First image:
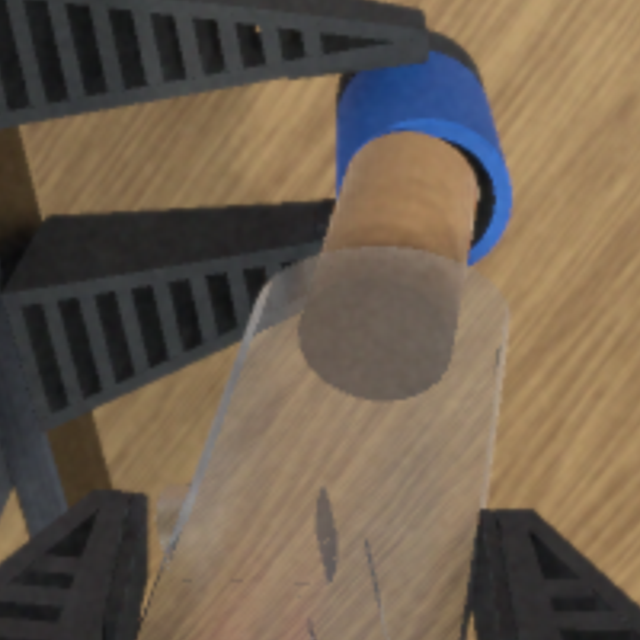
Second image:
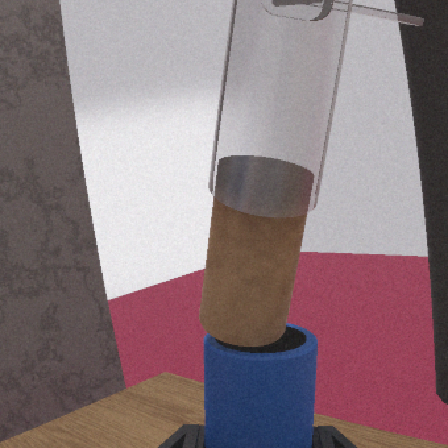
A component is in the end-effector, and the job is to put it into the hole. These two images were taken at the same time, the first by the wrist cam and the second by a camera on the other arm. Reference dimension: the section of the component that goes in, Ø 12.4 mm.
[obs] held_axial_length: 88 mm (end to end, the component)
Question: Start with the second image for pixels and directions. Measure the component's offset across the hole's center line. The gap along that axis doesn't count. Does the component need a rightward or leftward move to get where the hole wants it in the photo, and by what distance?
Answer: Rightward, 3 mm

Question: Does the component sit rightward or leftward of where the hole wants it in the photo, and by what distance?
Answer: Leftward, 3 mm

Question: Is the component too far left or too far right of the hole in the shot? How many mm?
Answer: Left, 3 mm

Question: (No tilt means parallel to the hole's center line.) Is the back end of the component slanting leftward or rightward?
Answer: It slants rightward.

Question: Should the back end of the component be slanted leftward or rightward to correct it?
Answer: It should be slanted leftward.

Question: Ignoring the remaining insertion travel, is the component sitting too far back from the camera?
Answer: No.

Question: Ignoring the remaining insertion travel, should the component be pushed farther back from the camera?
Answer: Yes.

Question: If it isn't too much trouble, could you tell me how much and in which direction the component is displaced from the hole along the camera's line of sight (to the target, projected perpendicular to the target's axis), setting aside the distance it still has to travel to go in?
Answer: 1 mm toward the camera

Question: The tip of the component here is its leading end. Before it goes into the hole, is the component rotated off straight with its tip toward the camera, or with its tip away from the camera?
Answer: It's rotated with its tip away from the camera.

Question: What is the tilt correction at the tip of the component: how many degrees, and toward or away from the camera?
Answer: 11° toward the camera
